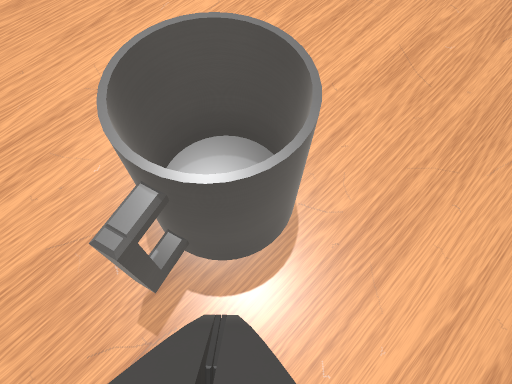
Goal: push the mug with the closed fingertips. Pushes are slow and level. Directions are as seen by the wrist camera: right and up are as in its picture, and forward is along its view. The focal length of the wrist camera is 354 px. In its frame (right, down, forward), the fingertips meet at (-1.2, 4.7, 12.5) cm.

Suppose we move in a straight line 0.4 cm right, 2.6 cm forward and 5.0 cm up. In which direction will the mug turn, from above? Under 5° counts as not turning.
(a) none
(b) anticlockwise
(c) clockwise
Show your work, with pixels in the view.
The push goes from (221, 323) to (236, 183).
In the view, it goes mostly up.
The center of mass is at (214, 167). Projected to the push's height, it's at (210, 145).
The push's line passes right of the center of mass.
Pushing up, right of the center of mass, turns it counterclockwise.
Answer: b
